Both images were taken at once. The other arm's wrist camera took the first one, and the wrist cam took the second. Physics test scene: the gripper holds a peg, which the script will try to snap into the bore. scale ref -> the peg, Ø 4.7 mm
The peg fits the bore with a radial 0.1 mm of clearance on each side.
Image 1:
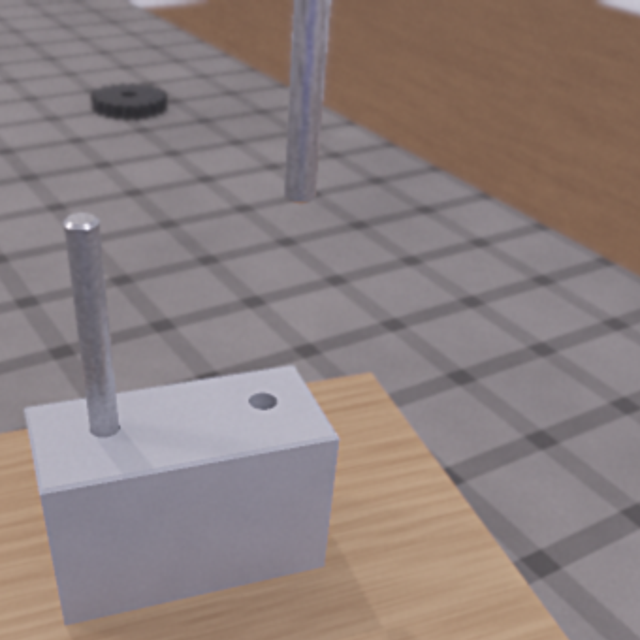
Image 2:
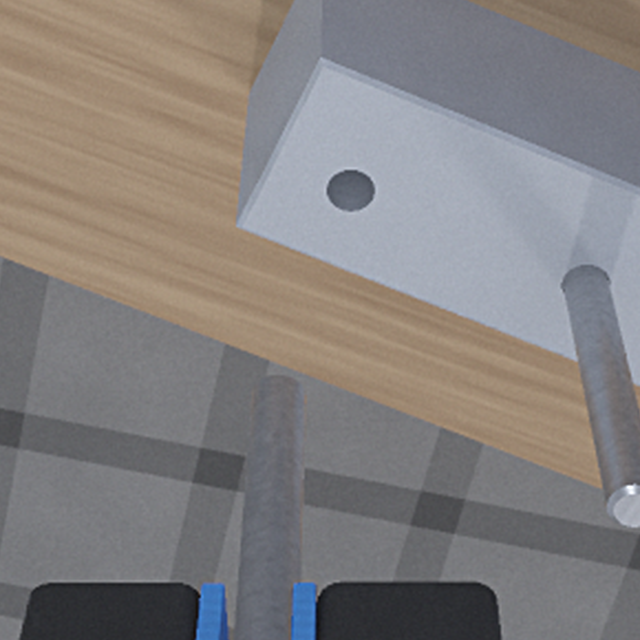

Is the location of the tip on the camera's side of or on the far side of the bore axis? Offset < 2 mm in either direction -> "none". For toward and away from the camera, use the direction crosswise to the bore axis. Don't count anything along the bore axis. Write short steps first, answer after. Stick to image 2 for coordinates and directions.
Image 2: tip at (279,393), bore at (350,190)
Image 1: tip at (299,198), bore at (263,401)
Let g be the gap along the axis, d the offset away from image 2's camera, and s the offset to the right in image 2
s ≈ -6.3 mm
In image 2 it looks 17.5 mm out along the axis: 0.5 g + 0.86 d + 0.03 s = 17.5
In image 1 it looks 30.2 mm out along the axis: 0.8 g + 0.44 d - 0.4 s = 30.2
Solving: g = 34.2 mm, d = 0.7 mm
So: none
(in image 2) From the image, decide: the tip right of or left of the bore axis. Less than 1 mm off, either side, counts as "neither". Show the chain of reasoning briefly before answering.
Tip at (279,393), bore at (350,190)
Gap along the axis ≈ 33.9 mm
Pushed straight in, it lands at (289,195)
Its miss has a component of 61.4 px left
Scale that way ≈ 9.7 px/mm
Offset = 61.4 / 9.7 = 6.3 mm
So: left
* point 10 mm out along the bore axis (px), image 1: (265,351)
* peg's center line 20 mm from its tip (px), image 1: (309,53)
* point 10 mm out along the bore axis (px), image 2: (351,242)
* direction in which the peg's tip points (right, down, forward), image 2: [0.08, -0.44, 0.89]
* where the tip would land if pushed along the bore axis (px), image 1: (287,385)
